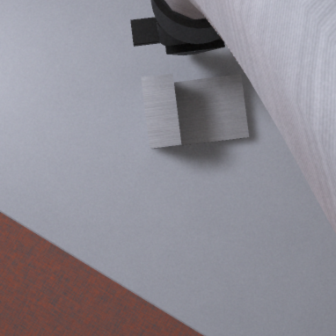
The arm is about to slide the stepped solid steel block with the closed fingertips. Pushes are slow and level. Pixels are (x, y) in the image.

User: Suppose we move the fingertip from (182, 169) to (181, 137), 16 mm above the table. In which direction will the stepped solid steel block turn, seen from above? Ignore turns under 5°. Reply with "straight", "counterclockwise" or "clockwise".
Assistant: straight
